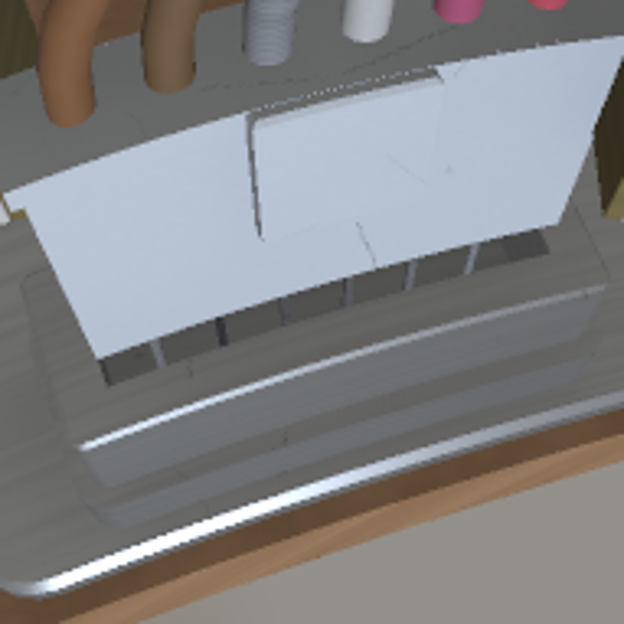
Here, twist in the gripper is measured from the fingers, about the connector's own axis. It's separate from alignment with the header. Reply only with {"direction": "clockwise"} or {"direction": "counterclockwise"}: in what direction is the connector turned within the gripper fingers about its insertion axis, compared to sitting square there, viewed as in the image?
{"direction": "counterclockwise"}
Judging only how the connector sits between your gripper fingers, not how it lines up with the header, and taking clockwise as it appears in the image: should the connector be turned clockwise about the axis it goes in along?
Yes
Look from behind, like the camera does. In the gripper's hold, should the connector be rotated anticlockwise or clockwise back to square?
It should be rotated clockwise by 20 degrees.
